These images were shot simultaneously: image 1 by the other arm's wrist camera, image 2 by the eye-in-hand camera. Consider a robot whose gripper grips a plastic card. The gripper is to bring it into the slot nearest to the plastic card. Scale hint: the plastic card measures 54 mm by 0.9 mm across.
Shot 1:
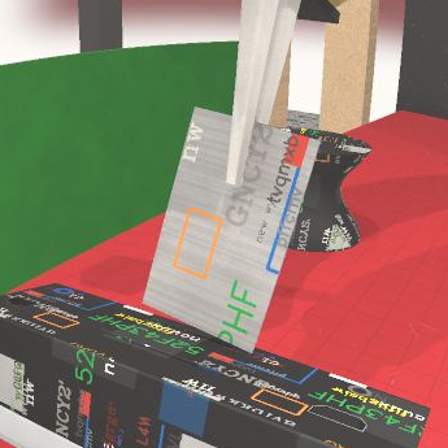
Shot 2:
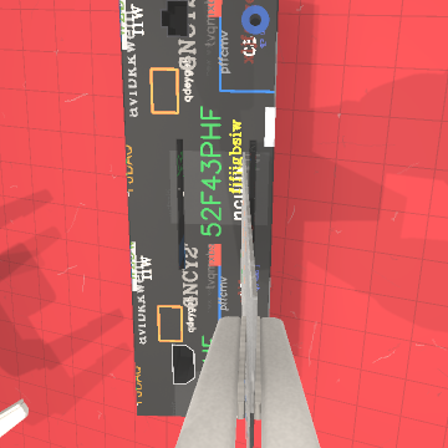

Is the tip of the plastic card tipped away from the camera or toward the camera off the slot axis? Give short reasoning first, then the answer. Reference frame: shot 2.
If it were straight, the plastic card would be seen about 21° from end-on
It's seen about 27° from end-on
Its back end leans 27 - 21 = 6° away from the camera, so its tip points toward the camera
=> Toward

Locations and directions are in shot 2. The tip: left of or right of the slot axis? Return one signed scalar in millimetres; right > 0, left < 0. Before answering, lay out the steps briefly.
Tip at [242, 216], slot at [251, 208]
Gap along the axis ≈ 4.3 mm
Pushed straight in, it lands at [242, 212]
Its miss has a component of 8.6 px left
Scale that way ≈ 2.47 px/mm
Offset = 8.6 / 2.47 = 3.5 mm
=> -3.5

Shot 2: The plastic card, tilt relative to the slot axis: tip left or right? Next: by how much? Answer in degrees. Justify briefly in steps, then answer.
Tip at [242, 216]
50 mm back along its center line: [246, 297]
If it were straight, that would be at [237, 279]
The difference has a component of 10.2 px right
At about 3.53 px/mm, that's 10.2 / 3.53 = 2.9 mm
Its back end leans asin(2.9 / 50) = 3° that way, so its tip points left
=> Left, 3°

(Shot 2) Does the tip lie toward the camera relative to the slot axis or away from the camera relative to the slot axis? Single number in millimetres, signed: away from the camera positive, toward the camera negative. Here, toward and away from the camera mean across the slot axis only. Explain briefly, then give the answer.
Shot 2: tip at [242, 216], slot at [251, 208]
Shot 1: tip at [195, 327], slot at [193, 333]
Let g be the gap along the axis, d the offset away from shot 2's camera, and s the offset to the right in shot 2
s ≈ -3.5 mm
In shot 2 it looks 3.2 mm out along the axis: 0.34 g + 0.94 d + 0.03 s = 3.2
In shot 1 it looks 2.8 mm out along the axis: 0.95 g - 0.16 d + 0.28 s = 2.8
Solving: g = 4.3 mm, d = 2.0 mm
=> 2.0
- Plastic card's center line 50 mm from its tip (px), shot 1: [229, 210]
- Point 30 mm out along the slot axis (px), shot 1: [204, 264]
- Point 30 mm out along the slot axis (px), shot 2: [251, 238]
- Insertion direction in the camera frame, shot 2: [0.01, -0.21, 0.98]
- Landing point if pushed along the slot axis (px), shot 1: [193, 336]
